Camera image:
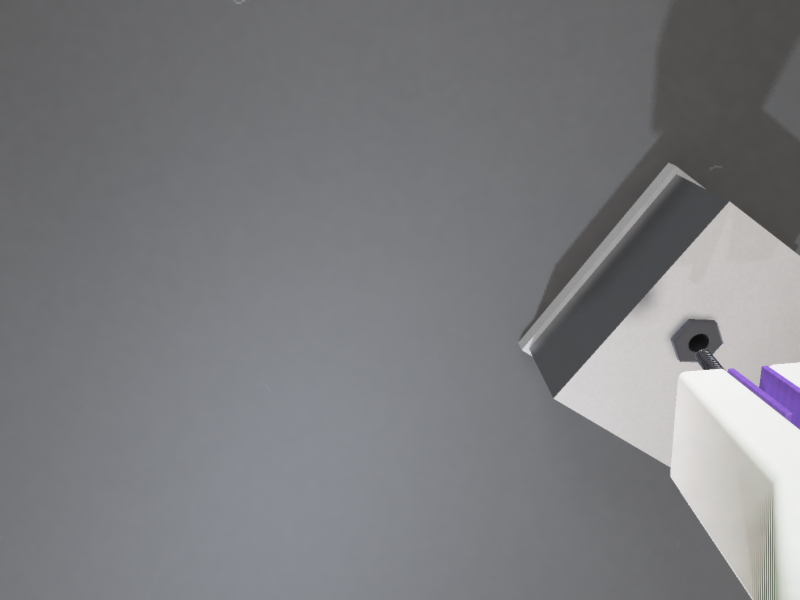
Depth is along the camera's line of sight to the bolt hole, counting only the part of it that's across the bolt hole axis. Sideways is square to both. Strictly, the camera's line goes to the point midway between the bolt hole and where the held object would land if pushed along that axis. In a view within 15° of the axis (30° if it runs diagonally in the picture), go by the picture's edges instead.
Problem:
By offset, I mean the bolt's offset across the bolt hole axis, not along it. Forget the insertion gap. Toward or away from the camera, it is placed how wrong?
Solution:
Too much toward the camera
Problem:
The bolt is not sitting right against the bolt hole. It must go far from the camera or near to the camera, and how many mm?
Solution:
Far from the camera, by 6.7 mm.
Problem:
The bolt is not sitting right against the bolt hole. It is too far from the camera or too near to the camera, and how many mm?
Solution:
Too near to the camera, by 6.7 mm.
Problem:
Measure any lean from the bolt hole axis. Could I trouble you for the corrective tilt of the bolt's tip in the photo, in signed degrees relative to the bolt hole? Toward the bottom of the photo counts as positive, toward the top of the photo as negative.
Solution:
+4°
